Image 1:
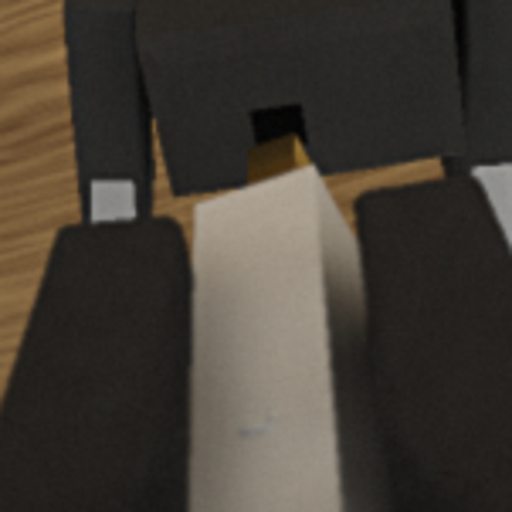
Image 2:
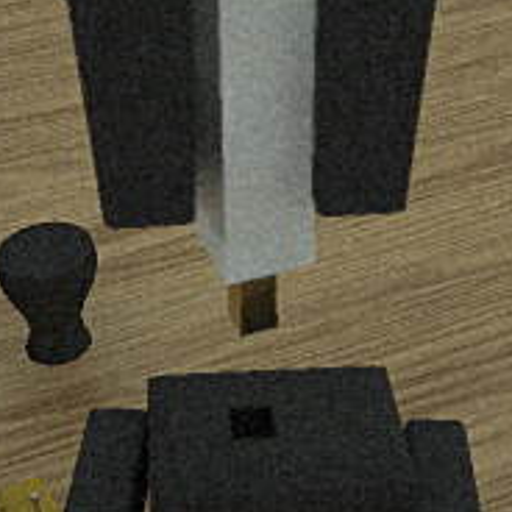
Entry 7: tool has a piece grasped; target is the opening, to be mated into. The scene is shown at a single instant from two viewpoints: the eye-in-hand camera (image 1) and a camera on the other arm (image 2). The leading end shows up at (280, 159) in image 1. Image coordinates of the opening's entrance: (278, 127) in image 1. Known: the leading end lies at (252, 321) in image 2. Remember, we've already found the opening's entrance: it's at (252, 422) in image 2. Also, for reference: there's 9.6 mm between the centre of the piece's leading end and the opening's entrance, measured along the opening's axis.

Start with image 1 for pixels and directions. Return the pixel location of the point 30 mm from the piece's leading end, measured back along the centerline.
(294, 453)
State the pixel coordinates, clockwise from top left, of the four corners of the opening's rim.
(248, 110), (301, 102), (308, 144), (256, 151)
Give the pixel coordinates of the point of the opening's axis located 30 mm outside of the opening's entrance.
(307, 381)
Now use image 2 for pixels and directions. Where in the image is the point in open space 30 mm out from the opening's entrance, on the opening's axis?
(261, 168)
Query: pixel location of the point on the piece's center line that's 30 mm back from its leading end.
(248, 55)
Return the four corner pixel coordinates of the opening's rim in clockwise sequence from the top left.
(229, 408), (271, 406), (276, 437), (232, 439)
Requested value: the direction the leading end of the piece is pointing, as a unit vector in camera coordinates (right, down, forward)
[0.00, 0.91, 0.41]
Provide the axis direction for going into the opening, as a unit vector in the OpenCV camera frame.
[-0.04, 0.91, 0.41]
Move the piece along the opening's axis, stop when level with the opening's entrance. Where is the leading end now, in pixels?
(250, 396)
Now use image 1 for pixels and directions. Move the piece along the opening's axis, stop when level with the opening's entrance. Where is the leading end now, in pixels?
(273, 90)
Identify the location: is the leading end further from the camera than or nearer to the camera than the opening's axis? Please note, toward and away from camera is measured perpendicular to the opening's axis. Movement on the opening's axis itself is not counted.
Nearer
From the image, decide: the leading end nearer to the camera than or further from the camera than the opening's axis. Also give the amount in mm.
Nearer, 3.9 mm
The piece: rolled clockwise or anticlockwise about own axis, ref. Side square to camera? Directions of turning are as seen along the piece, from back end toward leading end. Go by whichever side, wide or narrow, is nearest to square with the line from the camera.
Anticlockwise
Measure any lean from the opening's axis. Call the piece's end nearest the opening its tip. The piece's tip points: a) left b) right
b
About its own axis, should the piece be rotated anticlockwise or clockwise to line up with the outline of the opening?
Clockwise
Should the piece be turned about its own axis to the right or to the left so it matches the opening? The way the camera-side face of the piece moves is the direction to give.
Right
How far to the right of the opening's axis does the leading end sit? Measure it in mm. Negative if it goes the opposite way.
-0.1
